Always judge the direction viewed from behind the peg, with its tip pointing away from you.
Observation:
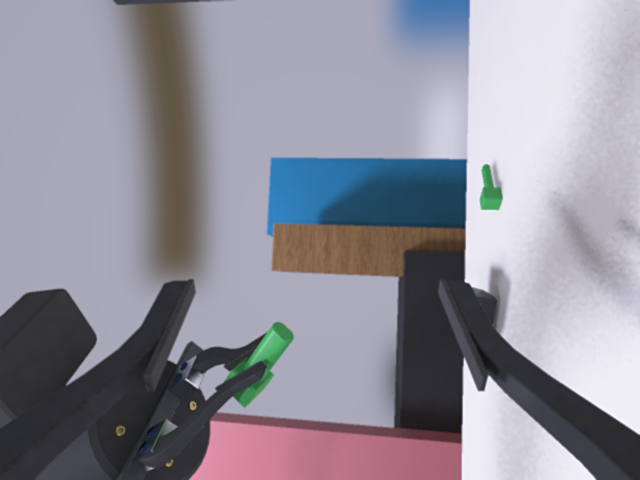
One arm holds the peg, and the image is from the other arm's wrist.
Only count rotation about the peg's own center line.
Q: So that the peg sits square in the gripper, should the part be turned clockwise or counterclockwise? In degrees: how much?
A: 24 degrees clockwise
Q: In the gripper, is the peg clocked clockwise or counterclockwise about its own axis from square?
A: counterclockwise
